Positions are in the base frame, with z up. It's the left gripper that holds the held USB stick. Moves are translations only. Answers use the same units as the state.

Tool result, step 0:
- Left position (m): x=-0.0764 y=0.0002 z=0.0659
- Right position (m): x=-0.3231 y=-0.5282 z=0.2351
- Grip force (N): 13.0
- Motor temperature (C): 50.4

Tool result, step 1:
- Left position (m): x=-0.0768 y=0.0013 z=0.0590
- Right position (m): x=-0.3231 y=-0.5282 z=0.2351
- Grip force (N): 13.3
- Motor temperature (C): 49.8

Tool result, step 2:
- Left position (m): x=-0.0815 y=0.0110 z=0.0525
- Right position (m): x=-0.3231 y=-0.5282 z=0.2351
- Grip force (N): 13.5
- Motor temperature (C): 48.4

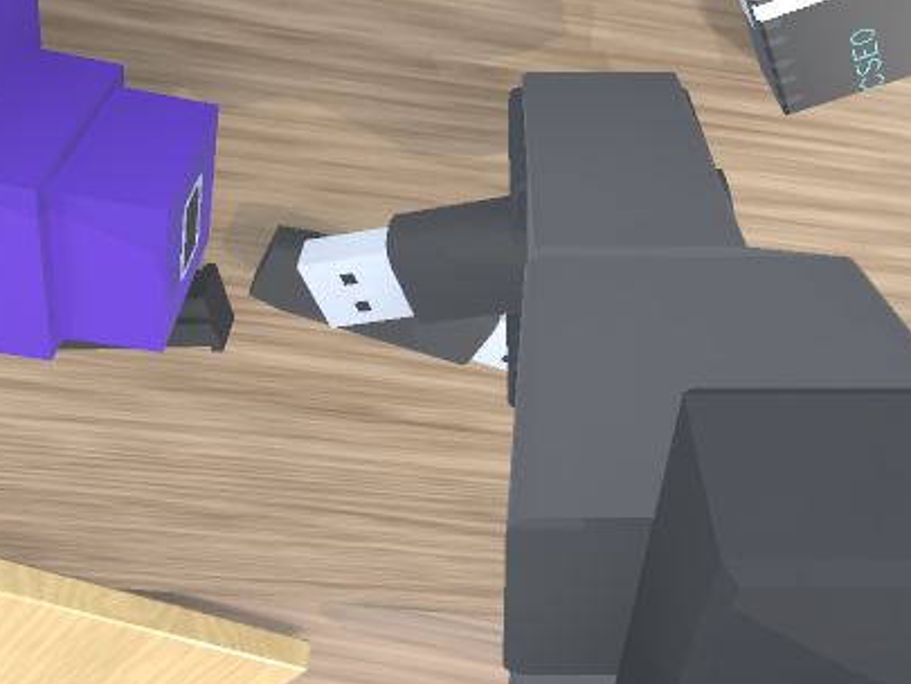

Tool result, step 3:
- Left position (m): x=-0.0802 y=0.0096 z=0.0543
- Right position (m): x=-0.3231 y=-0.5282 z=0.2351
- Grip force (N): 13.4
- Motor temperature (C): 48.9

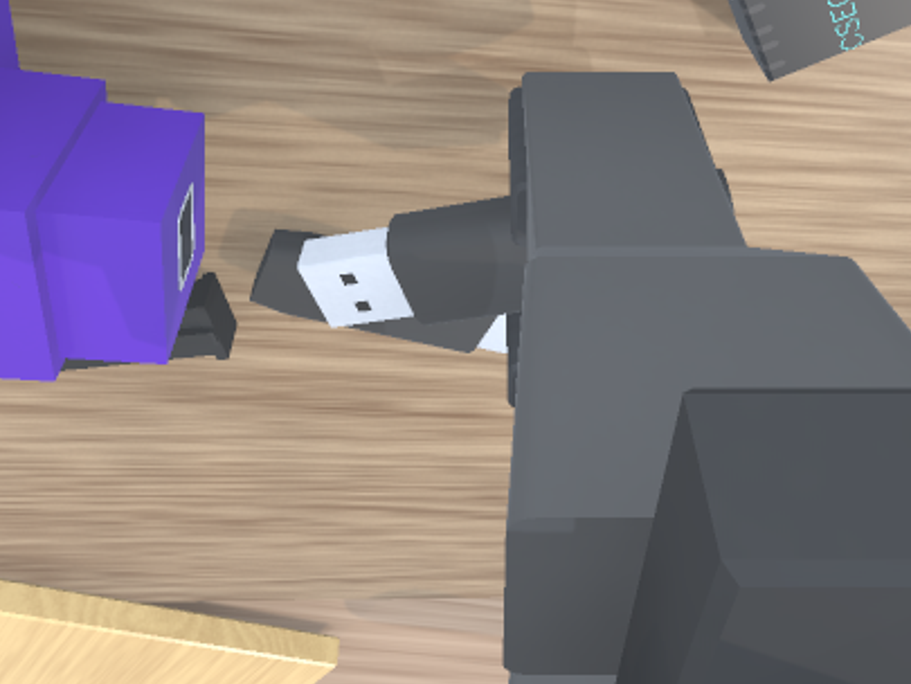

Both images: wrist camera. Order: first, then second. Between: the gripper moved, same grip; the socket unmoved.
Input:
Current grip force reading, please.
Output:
13.4 N
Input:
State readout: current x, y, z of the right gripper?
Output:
x=-0.3231 y=-0.5282 z=0.2351
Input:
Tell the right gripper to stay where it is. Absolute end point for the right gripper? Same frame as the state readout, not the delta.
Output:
x=-0.3231 y=-0.5282 z=0.2351
